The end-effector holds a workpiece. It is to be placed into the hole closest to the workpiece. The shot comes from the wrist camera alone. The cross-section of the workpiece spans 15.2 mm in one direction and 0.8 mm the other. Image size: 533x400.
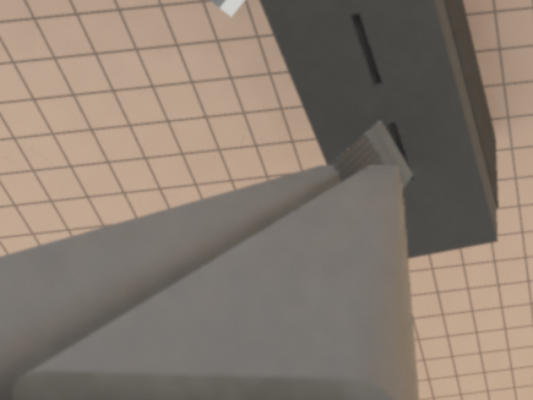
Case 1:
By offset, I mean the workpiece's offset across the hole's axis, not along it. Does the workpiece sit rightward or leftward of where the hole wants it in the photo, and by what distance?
Leftward, 1.4 mm
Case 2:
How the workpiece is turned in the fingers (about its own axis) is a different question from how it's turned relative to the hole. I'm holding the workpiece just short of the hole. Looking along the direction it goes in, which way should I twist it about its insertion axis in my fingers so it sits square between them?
Clockwise
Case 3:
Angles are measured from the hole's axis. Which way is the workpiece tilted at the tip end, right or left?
Right
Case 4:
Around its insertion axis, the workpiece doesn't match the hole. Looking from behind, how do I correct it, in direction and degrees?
Clockwise by 16.1°
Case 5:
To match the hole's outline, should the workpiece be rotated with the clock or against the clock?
with
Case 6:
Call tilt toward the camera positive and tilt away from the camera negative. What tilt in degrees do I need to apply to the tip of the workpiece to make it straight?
+5.0°
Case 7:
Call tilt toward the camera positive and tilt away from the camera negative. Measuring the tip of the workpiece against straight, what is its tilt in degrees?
-5.0°
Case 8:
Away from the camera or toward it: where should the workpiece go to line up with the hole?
Away from it
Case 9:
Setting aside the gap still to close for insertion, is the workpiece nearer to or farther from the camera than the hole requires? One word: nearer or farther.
nearer
